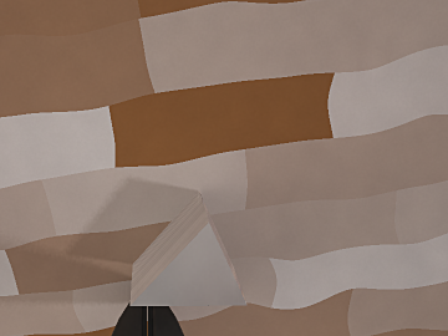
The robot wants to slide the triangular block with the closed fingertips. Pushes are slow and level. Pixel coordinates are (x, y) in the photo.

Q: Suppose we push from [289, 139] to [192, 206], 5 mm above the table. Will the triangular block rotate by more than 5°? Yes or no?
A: Yes
